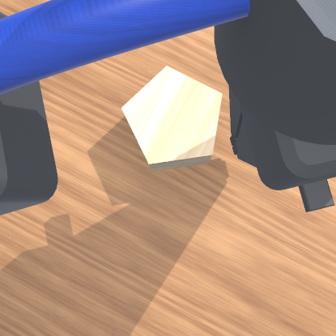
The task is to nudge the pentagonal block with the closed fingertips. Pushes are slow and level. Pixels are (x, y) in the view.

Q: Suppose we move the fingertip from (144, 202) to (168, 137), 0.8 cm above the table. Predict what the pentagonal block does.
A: It slides, and turns clockwise by about 5° (seen from above).
